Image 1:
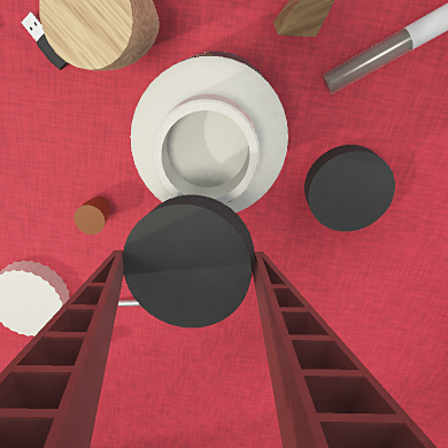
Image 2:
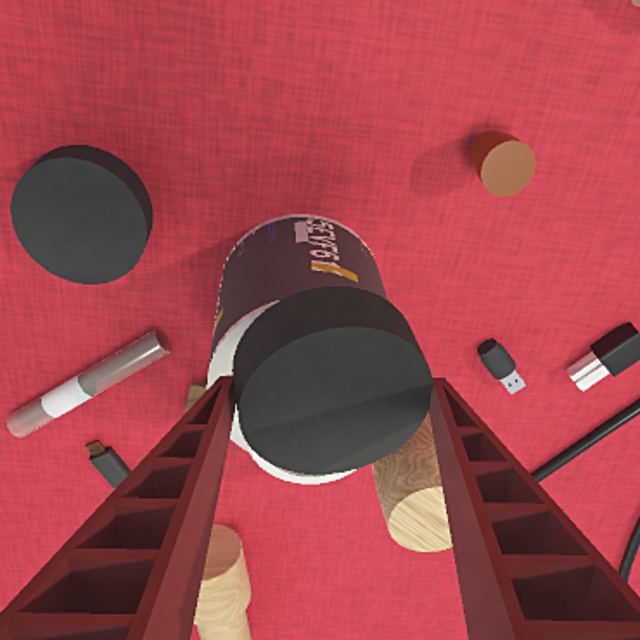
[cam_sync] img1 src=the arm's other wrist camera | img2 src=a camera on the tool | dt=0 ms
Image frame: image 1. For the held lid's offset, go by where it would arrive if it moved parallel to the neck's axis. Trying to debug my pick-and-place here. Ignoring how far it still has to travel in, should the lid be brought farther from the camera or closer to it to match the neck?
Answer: Closer
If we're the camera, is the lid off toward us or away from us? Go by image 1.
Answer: away from us
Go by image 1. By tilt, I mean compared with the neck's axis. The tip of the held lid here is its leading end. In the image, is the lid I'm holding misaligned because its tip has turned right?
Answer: Yes
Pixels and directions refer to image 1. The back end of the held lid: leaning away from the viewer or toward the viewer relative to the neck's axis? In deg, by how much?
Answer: 5° toward
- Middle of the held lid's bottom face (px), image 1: (193, 254)
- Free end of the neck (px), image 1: (205, 157)
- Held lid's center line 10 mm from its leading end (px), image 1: (188, 262)
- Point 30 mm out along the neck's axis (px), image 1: (200, 178)
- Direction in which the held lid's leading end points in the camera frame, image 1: [0.21, -0.37, 0.91]
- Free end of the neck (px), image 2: (312, 436)
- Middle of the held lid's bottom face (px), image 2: (324, 364)
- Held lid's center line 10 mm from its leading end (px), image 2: (332, 389)
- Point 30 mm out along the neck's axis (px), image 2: (318, 503)
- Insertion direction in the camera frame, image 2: [-0.07, -0.60, 0.80]
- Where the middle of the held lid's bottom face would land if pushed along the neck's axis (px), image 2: (321, 337)
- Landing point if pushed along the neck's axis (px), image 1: (196, 240)
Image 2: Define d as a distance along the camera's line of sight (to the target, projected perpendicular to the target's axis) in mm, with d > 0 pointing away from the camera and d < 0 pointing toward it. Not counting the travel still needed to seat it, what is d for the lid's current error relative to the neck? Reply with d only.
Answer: -35.5
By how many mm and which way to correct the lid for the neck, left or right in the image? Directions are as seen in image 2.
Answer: 5.4 mm left
